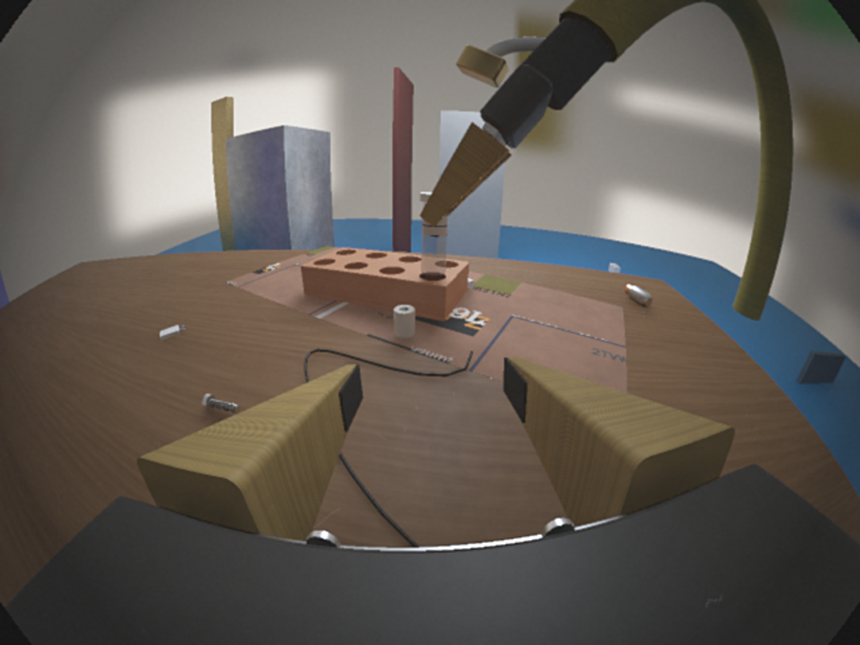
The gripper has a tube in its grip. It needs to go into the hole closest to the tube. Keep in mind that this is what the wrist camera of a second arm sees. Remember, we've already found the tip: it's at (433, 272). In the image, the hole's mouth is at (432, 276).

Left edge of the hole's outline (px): (418, 275)
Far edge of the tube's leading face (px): (433, 268)
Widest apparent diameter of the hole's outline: 27 px
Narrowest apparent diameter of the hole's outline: 9 px
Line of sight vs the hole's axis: 71 degrees
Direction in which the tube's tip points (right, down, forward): [-0.03, 0.88, 0.47]
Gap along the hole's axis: 3.7 mm
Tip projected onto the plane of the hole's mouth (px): (433, 275)
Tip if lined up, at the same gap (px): (432, 272)

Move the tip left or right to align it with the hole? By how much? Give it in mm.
Left, 0.5 mm

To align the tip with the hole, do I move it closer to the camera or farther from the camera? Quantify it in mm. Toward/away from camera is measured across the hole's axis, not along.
Unclear from this view: probably between 15.0 mm closer and 2.0 mm farther. I'd look again from closer, or from another side.
